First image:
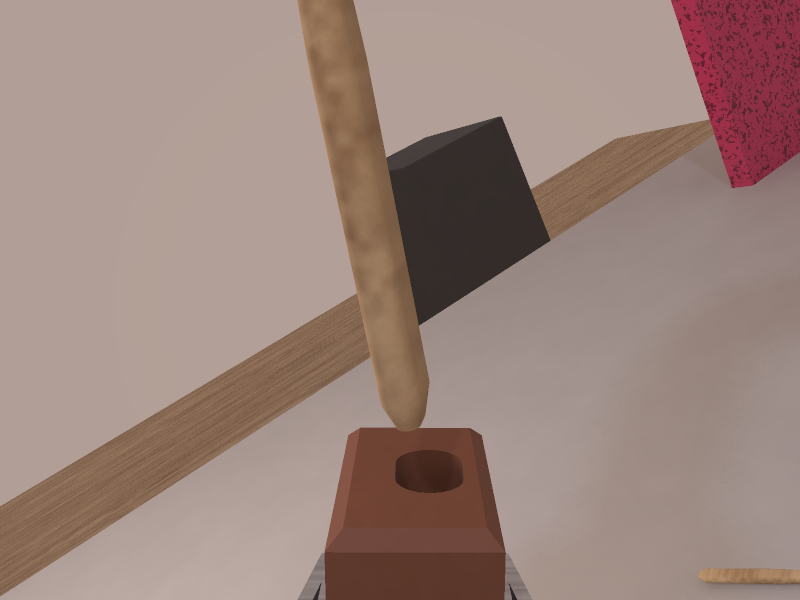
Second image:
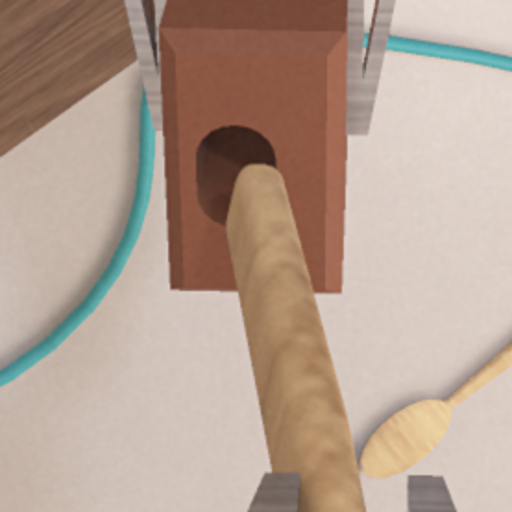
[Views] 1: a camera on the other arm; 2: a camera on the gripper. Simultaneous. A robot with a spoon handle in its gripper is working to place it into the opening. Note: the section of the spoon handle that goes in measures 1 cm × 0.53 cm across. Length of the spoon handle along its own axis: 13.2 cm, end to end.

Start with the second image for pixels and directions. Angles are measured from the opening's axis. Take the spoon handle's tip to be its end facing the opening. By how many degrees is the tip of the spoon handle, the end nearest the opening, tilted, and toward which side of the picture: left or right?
10° to the left

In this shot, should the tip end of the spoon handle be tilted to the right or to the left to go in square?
It should be tilted to the right.

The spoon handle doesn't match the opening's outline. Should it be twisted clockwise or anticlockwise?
anticlockwise

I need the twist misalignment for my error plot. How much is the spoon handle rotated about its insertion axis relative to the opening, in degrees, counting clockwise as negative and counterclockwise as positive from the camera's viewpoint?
-13°

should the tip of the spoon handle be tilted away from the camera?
no

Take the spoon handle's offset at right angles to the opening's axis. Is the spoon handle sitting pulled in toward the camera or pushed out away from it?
Pulled in toward the camera, 4.3 mm.

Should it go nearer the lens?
No

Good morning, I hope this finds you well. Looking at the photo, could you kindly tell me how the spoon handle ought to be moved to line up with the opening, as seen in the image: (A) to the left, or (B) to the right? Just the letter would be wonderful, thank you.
A

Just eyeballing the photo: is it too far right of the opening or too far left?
It's too far right.

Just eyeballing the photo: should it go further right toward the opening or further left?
It should go further left.
